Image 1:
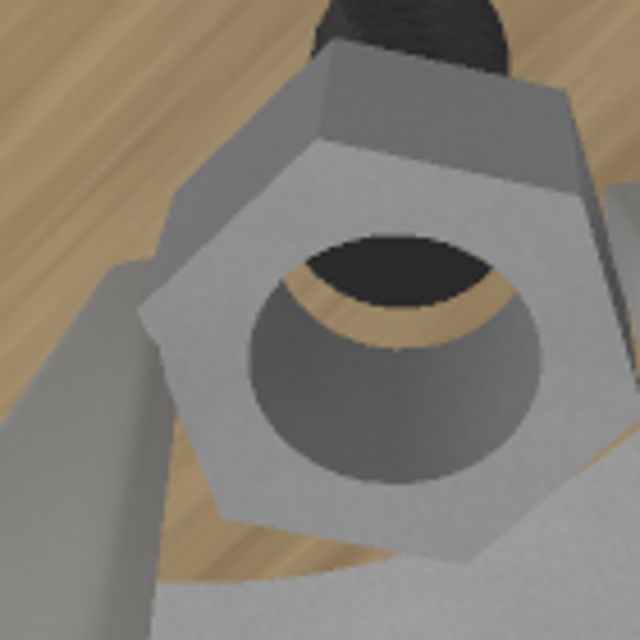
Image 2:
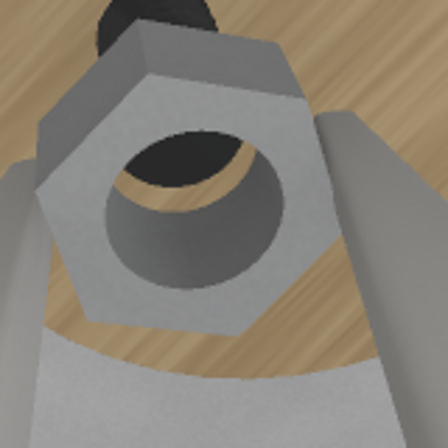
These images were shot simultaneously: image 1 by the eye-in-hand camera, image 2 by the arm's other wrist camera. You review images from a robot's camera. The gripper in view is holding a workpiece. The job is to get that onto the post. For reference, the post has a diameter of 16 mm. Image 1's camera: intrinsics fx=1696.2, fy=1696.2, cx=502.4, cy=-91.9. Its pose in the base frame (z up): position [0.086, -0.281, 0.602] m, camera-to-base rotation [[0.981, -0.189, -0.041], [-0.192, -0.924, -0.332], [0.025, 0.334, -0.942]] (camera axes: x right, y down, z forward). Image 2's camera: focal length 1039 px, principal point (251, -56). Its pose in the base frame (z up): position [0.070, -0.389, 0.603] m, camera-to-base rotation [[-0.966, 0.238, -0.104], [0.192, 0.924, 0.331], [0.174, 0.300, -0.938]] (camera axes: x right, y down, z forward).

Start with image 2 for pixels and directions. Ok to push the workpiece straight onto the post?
Yes. It's lined up and straight, so push it straight on.
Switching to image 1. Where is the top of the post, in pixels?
(401, 212)
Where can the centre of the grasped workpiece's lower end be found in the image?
(402, 238)
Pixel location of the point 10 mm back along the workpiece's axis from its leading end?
(397, 327)
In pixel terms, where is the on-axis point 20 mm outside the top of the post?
(389, 394)
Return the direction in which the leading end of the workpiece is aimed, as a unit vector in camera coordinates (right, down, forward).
[-0.03, -0.34, 0.94]
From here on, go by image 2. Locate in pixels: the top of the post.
(178, 126)
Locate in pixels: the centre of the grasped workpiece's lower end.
(179, 142)
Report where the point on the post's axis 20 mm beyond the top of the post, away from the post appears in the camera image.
(202, 230)
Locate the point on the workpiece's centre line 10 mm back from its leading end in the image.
(190, 191)
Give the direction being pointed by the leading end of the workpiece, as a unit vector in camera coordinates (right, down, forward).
[-0.17, -0.30, 0.94]
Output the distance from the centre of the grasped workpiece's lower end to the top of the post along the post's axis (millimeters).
3.4
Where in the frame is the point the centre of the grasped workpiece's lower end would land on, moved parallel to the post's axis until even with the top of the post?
(176, 127)
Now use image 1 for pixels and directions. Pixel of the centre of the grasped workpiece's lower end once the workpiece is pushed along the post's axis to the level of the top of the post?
(404, 212)
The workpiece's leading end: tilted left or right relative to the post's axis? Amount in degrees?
0°
